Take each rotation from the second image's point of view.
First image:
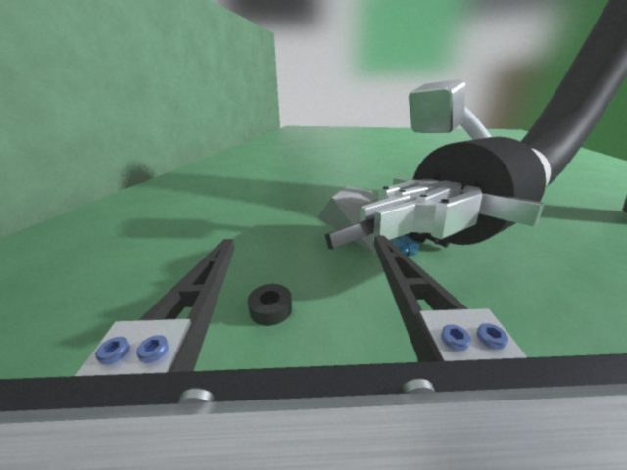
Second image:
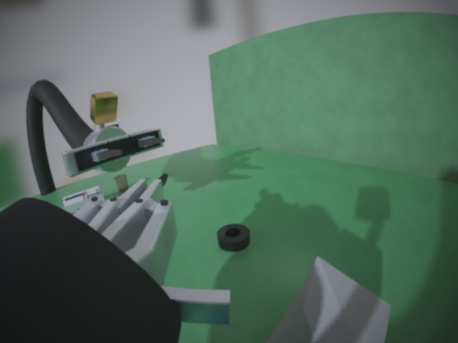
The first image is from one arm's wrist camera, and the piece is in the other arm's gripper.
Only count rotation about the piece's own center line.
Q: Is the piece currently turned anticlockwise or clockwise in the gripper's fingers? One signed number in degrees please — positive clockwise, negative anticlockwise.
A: +22
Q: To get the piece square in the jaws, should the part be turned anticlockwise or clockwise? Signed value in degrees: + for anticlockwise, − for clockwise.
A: +22
